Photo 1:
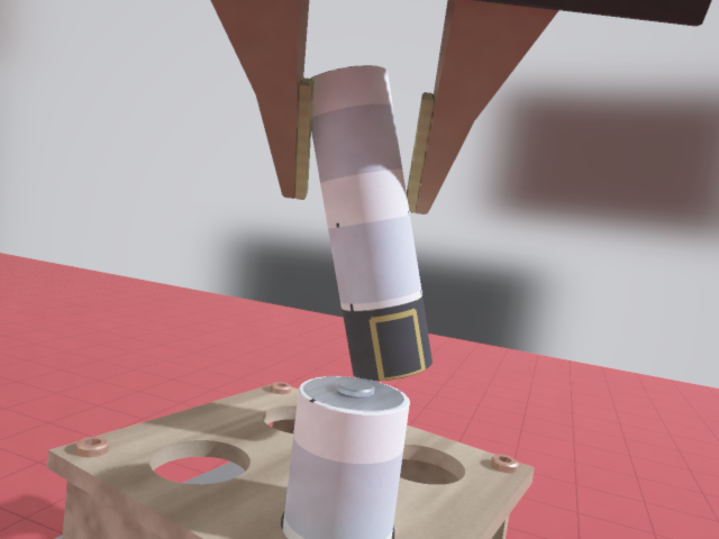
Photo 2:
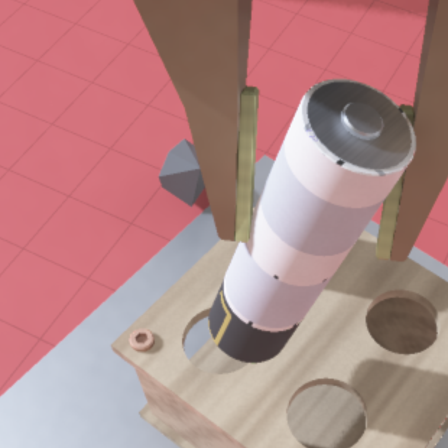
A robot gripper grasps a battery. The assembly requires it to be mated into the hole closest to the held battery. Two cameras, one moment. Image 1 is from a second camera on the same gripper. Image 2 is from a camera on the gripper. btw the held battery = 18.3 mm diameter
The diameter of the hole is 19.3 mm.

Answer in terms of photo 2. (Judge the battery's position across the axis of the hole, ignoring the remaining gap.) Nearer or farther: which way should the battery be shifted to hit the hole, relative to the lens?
Farther
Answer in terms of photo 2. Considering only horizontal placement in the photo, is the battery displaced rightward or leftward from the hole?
It's displaced rightward.
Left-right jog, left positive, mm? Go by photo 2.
7 mm
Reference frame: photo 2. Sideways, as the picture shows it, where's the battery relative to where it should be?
Too far right
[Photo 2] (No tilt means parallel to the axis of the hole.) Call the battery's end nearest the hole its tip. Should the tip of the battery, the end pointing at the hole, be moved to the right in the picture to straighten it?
Yes
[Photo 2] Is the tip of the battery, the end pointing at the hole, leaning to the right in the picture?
No
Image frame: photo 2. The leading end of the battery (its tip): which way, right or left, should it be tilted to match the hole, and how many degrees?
Right, 16°
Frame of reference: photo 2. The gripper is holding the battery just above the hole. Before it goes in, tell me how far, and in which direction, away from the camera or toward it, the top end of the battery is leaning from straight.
3 degrees, toward the camera
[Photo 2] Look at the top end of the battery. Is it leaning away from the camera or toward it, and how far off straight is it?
Toward the camera, 3 degrees
